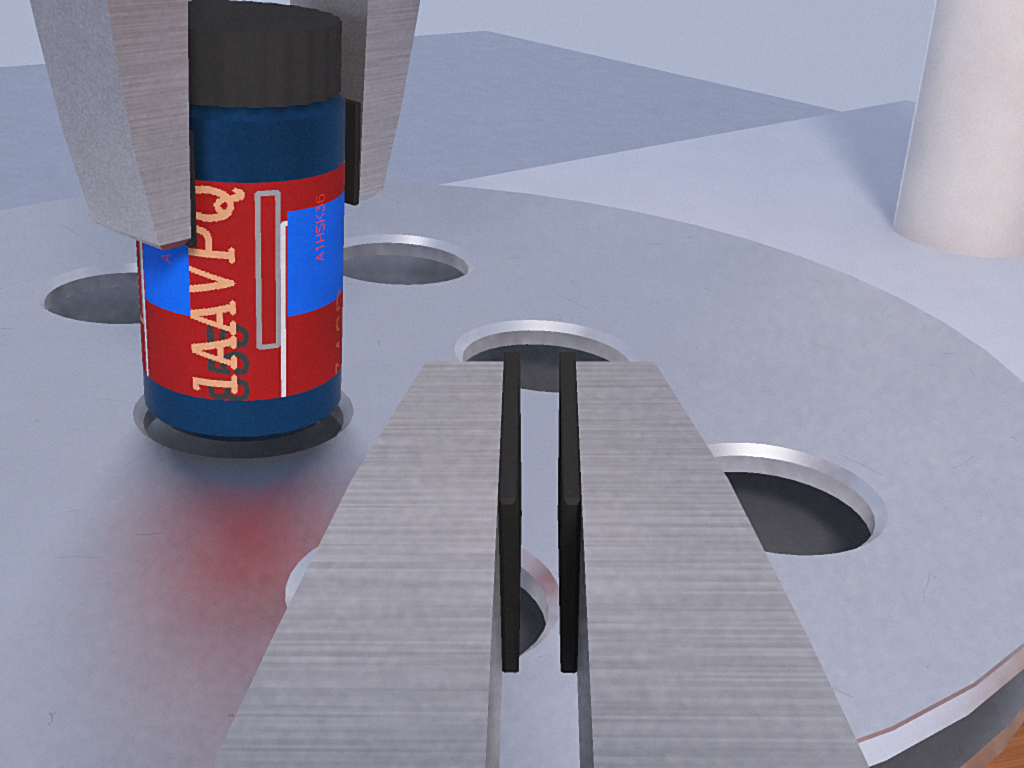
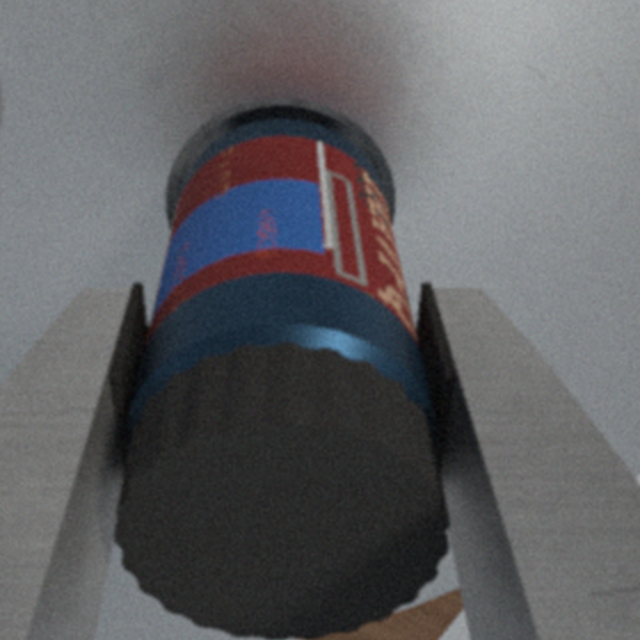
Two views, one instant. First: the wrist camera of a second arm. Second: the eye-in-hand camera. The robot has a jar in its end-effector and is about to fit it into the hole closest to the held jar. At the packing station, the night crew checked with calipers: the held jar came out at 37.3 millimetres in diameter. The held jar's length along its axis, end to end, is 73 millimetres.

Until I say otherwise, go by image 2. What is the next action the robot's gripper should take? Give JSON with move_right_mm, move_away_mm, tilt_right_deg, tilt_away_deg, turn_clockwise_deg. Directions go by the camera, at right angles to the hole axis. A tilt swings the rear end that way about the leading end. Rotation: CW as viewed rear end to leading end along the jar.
{"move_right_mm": -0.3, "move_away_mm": 0.1, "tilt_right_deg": 0, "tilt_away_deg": 0, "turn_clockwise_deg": 0}
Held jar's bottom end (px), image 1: [244, 403]
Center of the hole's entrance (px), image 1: [245, 409]
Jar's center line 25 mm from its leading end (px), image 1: [242, 281]
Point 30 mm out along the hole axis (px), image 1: [243, 262]
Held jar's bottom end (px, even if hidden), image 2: [281, 212]
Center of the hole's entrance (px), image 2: [280, 209]
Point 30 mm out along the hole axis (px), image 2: [278, 303]
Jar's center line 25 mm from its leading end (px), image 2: [281, 289]
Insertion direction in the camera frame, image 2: [0.02, -0.57, 0.82]
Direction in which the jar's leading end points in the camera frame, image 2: [0.02, -0.57, 0.82]
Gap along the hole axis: 1 mm
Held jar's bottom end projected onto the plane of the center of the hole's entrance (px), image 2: [281, 208]
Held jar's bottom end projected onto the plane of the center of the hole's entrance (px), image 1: [244, 409]
